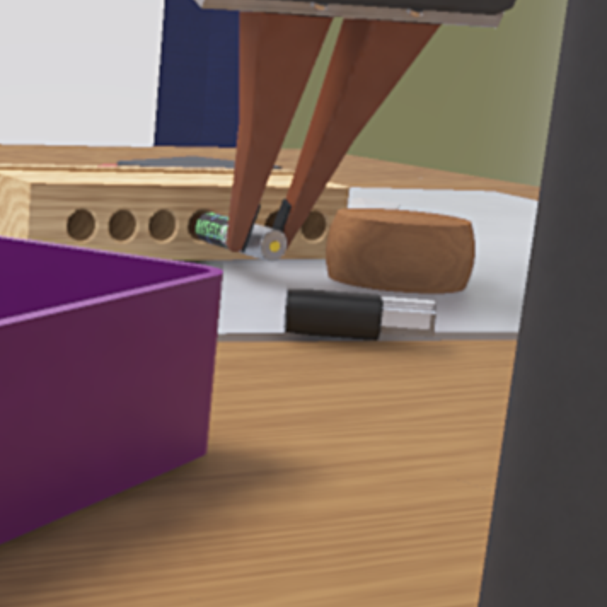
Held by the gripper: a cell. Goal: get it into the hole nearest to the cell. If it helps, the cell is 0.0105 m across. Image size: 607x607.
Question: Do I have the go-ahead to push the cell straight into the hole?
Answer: Yes. It's lined up and straight, so slide it straight in.
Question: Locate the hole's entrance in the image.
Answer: (202, 225)
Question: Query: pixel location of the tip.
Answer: (208, 227)
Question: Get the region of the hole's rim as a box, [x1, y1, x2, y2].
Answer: [188, 210, 215, 241]
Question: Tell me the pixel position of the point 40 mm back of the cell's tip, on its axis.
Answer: (267, 244)
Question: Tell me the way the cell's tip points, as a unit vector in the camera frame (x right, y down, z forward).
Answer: [-0.41, -0.30, 0.86]
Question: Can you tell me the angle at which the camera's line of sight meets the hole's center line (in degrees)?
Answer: 31 deg
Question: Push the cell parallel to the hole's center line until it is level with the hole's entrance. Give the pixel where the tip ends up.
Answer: (202, 225)
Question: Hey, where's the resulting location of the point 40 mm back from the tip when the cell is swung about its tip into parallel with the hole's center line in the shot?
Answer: (267, 244)
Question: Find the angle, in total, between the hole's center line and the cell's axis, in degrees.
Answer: 0 deg
